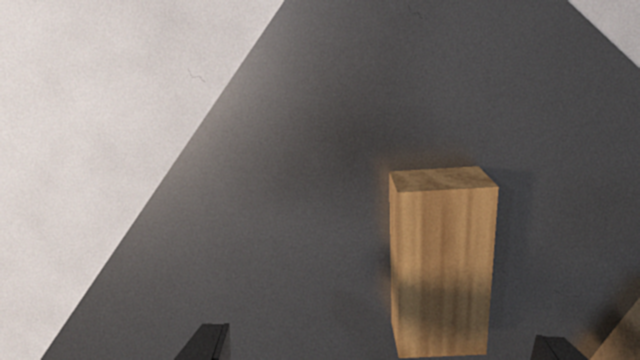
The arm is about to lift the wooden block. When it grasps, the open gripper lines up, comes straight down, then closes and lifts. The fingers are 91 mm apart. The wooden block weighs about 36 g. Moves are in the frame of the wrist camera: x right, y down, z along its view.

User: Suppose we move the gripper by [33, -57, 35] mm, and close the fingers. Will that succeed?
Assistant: No.
